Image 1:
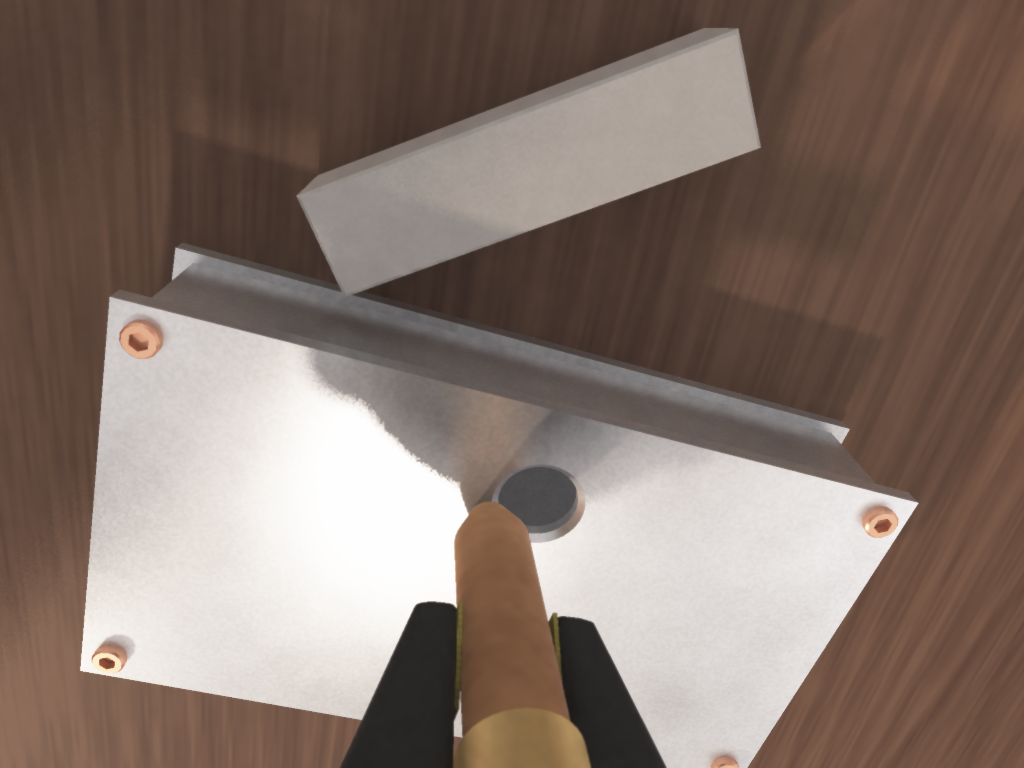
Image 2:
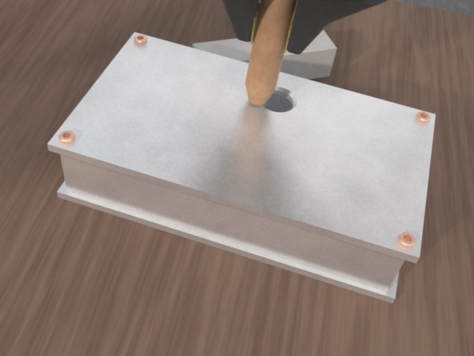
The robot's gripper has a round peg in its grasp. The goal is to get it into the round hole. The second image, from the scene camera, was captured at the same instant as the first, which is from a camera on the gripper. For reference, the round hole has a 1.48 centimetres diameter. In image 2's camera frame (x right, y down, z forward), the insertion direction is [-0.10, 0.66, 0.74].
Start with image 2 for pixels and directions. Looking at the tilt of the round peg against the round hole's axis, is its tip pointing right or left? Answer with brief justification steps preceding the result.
Tip at (257, 100)
30 mm back along its center line: (270, 39)
If it were straight, that would be at (266, 42)
The difference has a component of 3.0 px right
At about 2.52 px/mm, that's 3.0 / 2.52 = 1.2 mm
Its back end leans asin(1.2 / 30) = 2° that way, so its tip points left
Answer: Left

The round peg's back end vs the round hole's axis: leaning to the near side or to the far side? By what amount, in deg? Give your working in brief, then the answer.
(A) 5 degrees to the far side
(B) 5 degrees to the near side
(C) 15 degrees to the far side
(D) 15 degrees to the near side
Tip at (257, 100)
30 mm back along its center line: (270, 39)
If it were straight, that would be at (266, 42)
The difference has a component of 3.9 px to the far side
At about 1.46 px/mm, that's 3.9 / 1.46 = 2.7 mm
Its back end leans asin(2.7 / 30) = 5° that way, so its tip points to the near side
Answer: A

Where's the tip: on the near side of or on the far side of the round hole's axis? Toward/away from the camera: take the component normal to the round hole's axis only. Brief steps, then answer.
Image 2: tip at (257, 100), round hole at (277, 99)
Image 1: tip at (488, 519), round hole at (538, 504)
Let g be the gap along the axis, d the offset away from image 2's camera, and s the offset to the right in image 2
s ≈ -8.7 mm
In image 2 it looks -2.2 mm out along the axis: 0.77 g + 0.64 d + 0.01 s = -2.2
In image 1 it looks 1.4 mm out along the axis: 0.57 g - 0.79 d + 0.22 s = 1.4
Solving: g = 0.5 mm, d = -3.9 mm
Answer: Near side
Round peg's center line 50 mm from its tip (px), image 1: (517, 735)
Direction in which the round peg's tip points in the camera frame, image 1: [-0.09, -0.37, 0.93]
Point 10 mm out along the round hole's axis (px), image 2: (281, 81)
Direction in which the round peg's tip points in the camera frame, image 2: [-0.15, 0.72, 0.68]
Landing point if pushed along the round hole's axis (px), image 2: (257, 101)
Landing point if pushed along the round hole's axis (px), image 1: (488, 517)

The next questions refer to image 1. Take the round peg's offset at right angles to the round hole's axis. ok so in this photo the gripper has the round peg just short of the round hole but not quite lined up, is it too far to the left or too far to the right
too far to the left

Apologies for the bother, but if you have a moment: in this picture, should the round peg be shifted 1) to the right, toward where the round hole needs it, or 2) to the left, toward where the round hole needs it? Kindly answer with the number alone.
1
